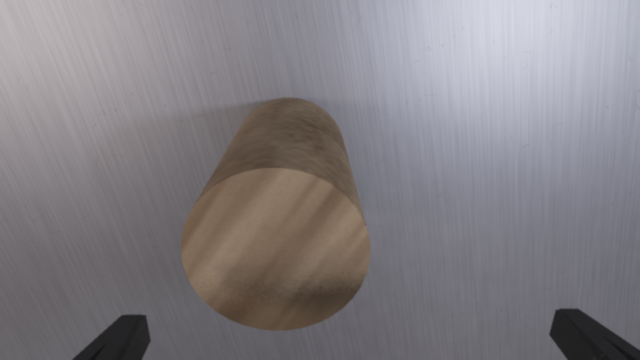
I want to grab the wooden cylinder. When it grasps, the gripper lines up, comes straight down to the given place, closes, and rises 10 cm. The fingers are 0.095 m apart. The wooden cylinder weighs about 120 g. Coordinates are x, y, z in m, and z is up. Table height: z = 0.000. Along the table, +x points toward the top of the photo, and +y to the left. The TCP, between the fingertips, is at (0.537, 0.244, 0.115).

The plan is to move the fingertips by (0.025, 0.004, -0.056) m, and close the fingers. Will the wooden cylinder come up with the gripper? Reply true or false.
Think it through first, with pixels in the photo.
Open fingertips: (184, 150) and (467, 149)
Their height above the table: 0.060 m
Way in: clear.
The fingers overlap it by 0.033 m from their tips.
They only catch its edge, so the first finger pushes it aside.
Answer: false
